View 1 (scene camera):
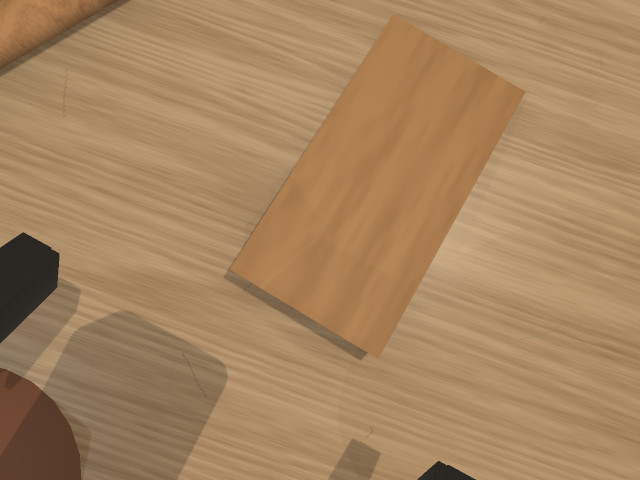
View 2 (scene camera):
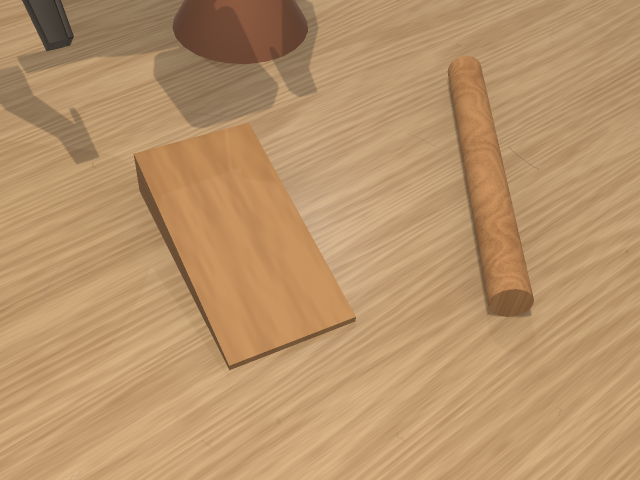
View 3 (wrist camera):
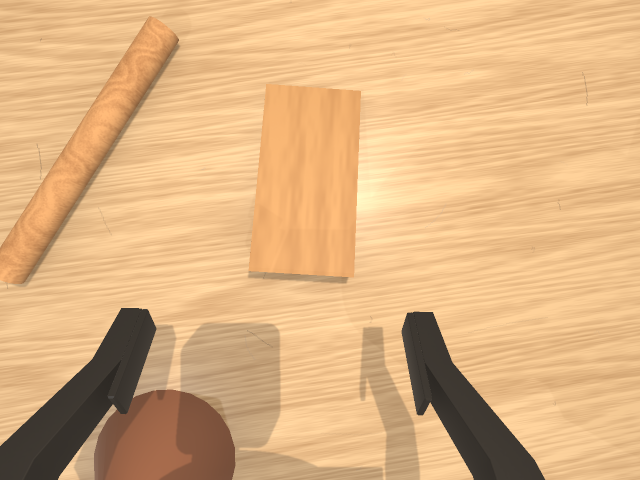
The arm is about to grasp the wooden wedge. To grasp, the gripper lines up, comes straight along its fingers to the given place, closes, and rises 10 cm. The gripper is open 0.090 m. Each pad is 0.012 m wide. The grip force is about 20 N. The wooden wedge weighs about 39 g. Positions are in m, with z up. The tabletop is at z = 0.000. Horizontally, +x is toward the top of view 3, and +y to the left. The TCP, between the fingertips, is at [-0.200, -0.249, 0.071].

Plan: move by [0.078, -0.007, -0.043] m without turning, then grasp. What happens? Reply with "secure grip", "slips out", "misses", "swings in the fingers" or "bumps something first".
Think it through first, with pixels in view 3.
Open fingertips: [206, 137] and [395, 141]
Their height above the table: 0.028 m
Way in: clear.
Between the pads: nothing. They close 0.015 m to the side of it.
Answer: misses

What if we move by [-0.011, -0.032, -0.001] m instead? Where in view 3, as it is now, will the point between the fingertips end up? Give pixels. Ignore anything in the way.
[368, 349]

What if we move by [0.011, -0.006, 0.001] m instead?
[295, 290]

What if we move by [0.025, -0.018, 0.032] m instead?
[334, 250]

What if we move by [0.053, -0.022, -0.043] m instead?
[332, 192]
